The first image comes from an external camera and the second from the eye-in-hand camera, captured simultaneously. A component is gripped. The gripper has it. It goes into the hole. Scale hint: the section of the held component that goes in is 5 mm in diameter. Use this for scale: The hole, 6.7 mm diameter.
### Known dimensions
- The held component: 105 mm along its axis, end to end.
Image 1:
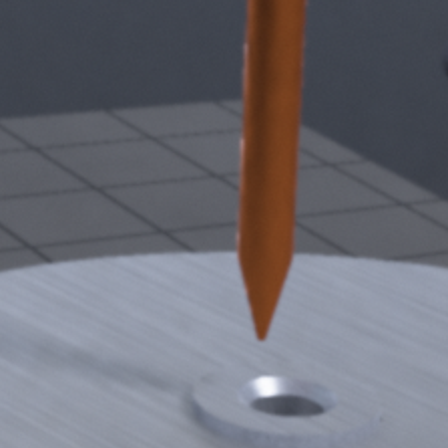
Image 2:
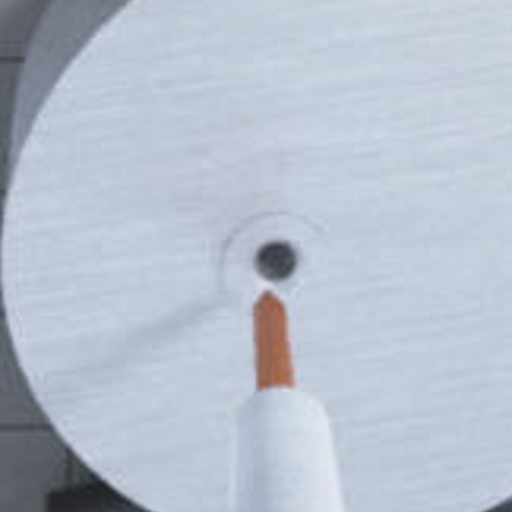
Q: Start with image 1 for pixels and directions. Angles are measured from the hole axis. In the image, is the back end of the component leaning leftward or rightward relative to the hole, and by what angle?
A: Leftward, 2°

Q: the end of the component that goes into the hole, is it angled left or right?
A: right

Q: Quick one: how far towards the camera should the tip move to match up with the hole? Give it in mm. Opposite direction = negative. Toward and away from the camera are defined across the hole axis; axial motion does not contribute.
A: 0.7

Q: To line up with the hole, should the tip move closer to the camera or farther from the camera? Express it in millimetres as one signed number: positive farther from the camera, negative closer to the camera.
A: -0.7

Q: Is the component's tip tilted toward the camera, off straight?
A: Yes.

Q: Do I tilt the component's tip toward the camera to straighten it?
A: No.

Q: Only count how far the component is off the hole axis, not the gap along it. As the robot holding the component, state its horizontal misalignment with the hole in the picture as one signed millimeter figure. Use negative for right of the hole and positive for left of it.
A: +2.7 mm
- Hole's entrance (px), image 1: (287, 396)
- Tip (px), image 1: (261, 339)
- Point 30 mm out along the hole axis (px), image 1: (315, 68)
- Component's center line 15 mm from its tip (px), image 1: (268, 172)
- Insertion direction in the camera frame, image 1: [-0.10, 0.93, 0.37]
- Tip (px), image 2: (267, 290)
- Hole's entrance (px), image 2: (276, 265)
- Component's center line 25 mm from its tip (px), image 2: (273, 366)
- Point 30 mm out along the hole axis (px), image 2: (312, 361)
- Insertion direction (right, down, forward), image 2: [-0.12, -0.42, 0.90]
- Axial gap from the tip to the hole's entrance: 4.9 mm
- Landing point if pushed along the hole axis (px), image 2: (262, 276)
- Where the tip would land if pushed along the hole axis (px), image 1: (257, 391)
